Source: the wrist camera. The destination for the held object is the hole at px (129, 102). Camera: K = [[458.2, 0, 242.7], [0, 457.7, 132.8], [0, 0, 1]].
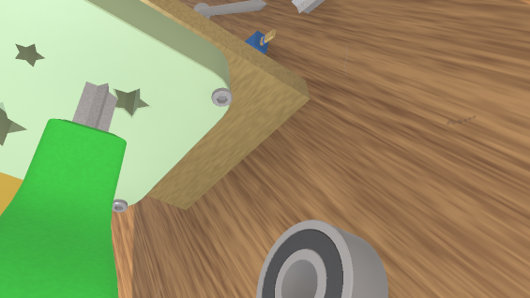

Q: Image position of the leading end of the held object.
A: (99, 93)
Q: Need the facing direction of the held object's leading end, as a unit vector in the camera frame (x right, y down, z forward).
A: [0.00, -0.73, 0.68]
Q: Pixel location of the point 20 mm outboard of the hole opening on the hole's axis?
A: (121, 152)
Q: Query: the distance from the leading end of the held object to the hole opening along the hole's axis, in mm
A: 8 mm
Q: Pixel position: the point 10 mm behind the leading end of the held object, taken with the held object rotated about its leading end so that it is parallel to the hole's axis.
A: (93, 119)
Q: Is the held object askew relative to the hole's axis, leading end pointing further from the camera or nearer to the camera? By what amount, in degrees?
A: nearer, 2.8°
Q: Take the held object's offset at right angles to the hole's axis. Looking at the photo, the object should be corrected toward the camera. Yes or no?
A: No
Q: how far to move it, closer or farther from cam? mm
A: farther, 9 mm
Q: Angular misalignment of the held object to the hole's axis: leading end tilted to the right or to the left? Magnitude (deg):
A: right, 3.1°
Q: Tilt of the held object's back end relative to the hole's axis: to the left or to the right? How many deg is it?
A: left, 3.1°
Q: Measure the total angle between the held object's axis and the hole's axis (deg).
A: 4.2°
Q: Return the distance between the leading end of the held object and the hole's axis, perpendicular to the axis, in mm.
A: 12 mm
